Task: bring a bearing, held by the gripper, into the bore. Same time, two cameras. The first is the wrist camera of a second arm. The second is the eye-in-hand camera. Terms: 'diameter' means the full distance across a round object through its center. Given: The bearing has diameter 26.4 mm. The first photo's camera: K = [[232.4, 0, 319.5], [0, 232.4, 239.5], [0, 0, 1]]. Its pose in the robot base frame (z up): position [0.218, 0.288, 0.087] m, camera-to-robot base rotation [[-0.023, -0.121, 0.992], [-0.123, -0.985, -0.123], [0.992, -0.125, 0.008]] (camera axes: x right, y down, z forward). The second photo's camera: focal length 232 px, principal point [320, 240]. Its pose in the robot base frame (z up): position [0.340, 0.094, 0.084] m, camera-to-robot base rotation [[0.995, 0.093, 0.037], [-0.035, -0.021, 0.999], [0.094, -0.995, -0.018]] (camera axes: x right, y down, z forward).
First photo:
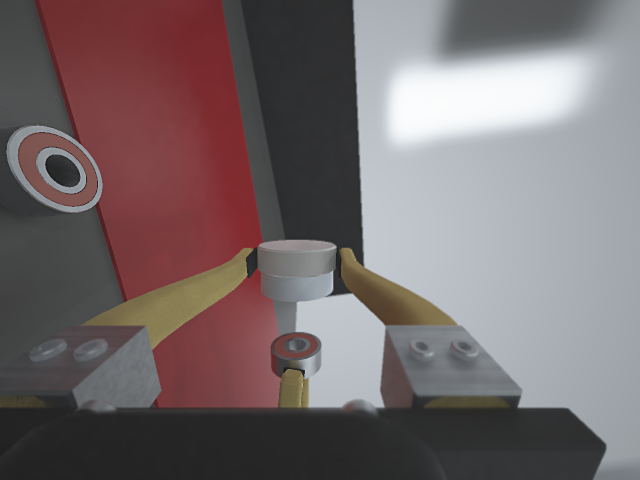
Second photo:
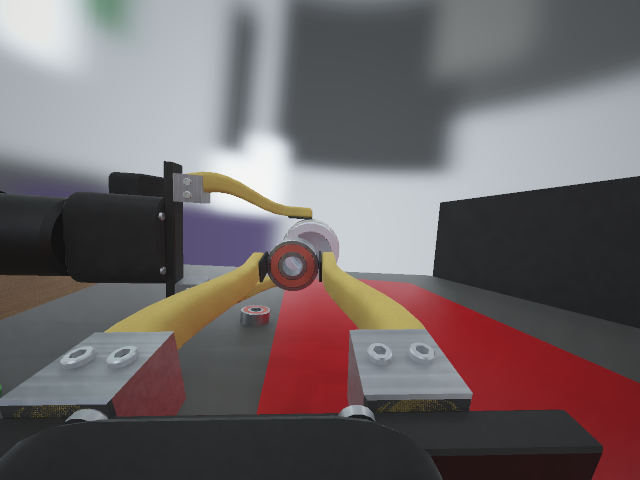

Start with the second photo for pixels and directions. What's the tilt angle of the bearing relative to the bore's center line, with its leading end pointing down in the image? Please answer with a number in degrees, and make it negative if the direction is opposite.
0
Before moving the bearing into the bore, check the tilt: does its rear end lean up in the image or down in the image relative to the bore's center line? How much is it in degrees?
0°
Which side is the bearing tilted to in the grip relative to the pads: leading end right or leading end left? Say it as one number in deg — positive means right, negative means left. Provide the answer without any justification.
0
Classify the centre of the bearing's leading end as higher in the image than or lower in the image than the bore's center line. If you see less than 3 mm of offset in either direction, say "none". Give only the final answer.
none
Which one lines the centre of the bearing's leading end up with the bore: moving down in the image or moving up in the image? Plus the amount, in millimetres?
Down, 1 mm
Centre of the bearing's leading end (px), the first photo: [296, 344]
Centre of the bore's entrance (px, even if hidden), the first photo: [297, 288]
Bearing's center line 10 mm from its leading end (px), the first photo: [296, 362]
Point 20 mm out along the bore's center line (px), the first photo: [297, 323]
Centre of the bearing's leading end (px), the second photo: [294, 261]
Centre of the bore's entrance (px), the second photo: [310, 252]
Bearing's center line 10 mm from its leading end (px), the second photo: [292, 265]
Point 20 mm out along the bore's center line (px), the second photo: [309, 259]
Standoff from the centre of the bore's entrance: 28 mm
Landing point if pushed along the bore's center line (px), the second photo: [298, 250]
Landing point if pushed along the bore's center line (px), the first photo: [296, 293]
